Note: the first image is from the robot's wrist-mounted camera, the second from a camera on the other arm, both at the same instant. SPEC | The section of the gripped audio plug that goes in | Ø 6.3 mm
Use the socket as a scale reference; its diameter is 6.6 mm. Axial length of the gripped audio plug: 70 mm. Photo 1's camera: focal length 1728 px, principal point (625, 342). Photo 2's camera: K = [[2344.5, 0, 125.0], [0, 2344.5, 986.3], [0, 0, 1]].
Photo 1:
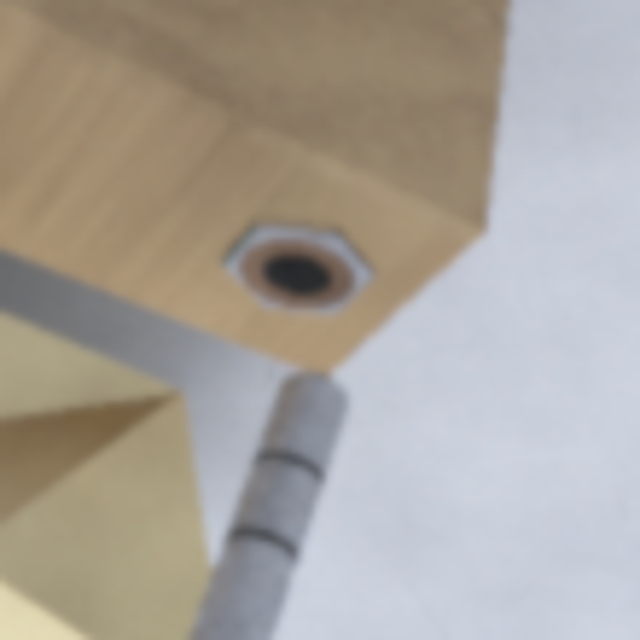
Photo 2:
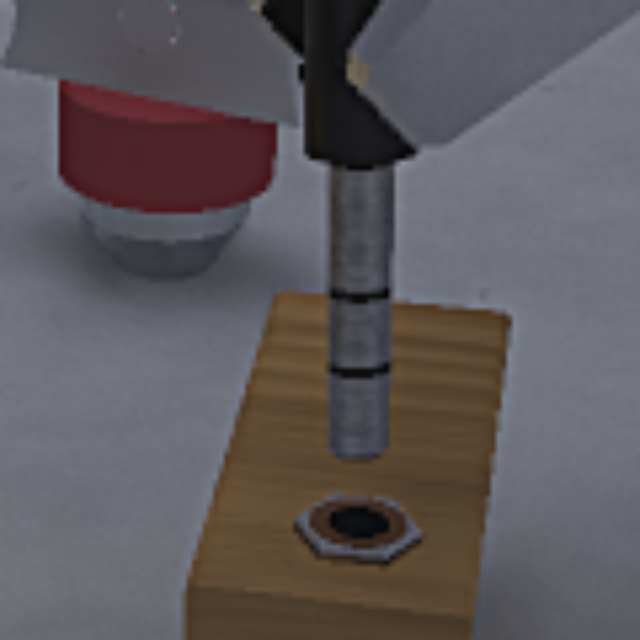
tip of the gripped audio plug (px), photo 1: (318, 385)
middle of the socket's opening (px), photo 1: (297, 274)
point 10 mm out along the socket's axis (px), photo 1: (280, 364)
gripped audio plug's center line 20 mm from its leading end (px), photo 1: (249, 583)
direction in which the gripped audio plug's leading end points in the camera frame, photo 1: [0.18, -0.80, 0.58]
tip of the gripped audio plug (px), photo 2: (357, 454)
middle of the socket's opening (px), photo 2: (358, 523)
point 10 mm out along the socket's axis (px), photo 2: (366, 437)
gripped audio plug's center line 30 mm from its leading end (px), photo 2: (361, 150)
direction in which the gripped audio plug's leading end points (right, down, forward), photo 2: [0.04, 0.83, 0.56]
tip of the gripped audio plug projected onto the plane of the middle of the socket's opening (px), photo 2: (349, 541)
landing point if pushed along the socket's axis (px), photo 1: (333, 294)
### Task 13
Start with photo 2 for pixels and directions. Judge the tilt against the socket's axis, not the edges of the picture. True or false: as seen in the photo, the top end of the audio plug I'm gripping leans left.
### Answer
True
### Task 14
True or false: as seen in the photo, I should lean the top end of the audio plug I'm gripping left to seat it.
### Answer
False
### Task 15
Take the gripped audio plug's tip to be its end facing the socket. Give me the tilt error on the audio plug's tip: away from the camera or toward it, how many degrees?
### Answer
Toward the camera, 7°
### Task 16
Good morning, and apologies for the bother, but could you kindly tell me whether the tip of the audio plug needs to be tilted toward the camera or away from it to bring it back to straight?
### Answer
Away
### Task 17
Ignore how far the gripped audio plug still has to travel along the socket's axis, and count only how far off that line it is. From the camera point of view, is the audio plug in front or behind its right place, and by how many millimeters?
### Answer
In front, 4.0 mm
